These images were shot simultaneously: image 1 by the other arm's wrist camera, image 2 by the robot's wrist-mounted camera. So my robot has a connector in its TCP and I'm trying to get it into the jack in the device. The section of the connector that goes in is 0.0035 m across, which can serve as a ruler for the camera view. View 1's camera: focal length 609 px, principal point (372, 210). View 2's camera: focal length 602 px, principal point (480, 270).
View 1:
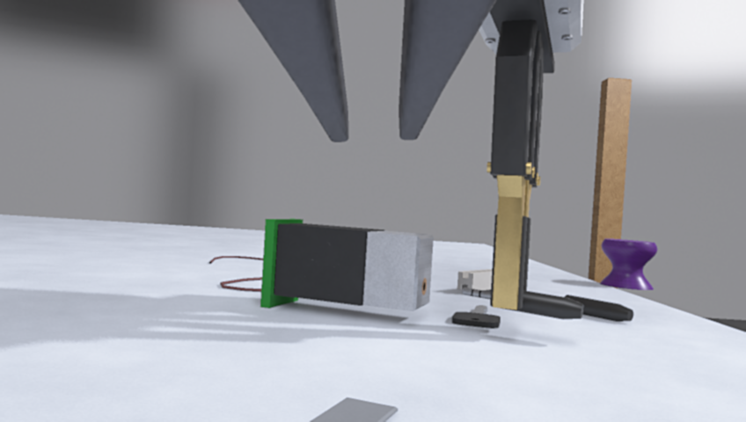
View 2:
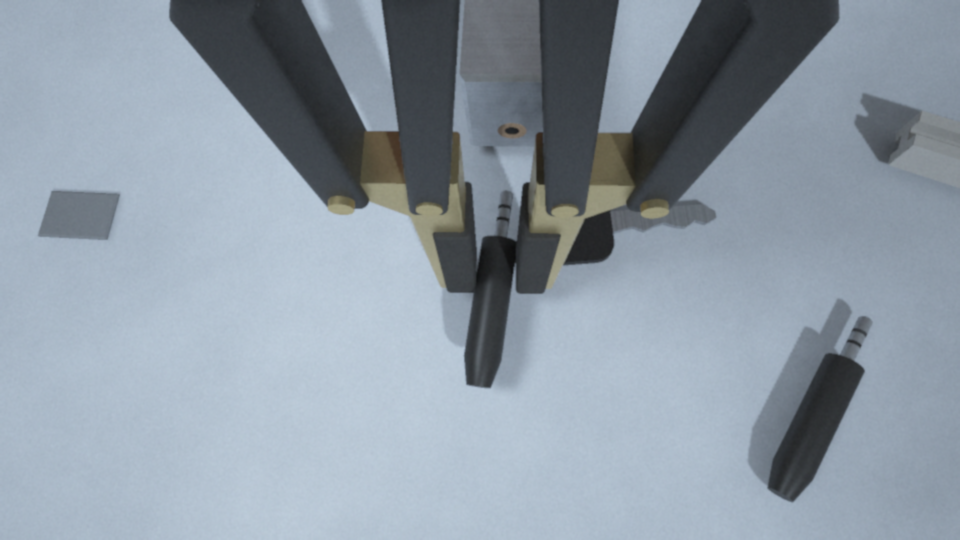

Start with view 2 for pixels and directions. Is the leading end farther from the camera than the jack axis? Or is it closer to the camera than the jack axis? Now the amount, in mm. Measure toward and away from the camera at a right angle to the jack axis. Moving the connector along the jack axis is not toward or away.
0 mm

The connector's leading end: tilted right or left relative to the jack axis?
right

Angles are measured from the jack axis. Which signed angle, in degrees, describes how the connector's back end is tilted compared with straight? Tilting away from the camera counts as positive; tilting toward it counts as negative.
+3°

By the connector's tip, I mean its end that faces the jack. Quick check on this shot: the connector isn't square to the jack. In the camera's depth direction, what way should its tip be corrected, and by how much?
Away from the camera, 3°

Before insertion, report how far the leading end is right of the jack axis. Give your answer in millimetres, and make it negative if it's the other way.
-1

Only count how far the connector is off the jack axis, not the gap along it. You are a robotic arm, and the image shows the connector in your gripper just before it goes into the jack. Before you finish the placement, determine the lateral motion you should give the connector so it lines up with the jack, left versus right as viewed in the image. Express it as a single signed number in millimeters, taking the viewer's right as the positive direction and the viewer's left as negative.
+1 mm
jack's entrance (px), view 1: (424, 286)
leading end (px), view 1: (463, 290)
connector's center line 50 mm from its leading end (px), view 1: (577, 310)
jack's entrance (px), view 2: (511, 130)
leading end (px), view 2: (507, 192)
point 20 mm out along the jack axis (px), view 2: (509, 197)
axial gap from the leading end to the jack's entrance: 19 mm
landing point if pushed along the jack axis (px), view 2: (509, 130)
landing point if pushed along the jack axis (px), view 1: (423, 286)
